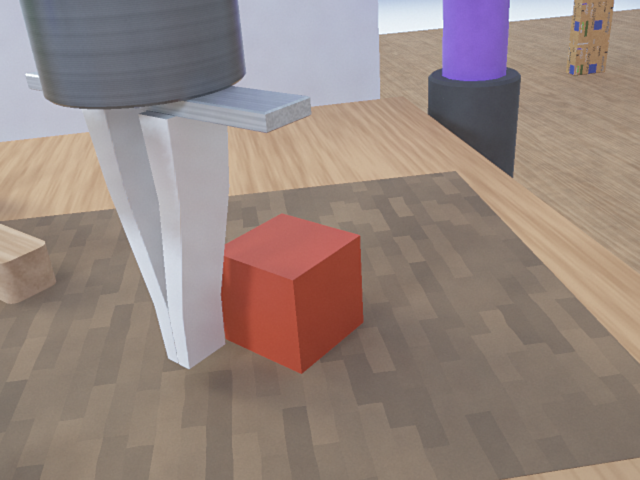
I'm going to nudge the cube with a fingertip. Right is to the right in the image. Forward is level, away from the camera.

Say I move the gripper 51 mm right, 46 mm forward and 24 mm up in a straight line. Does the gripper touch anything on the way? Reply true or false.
true
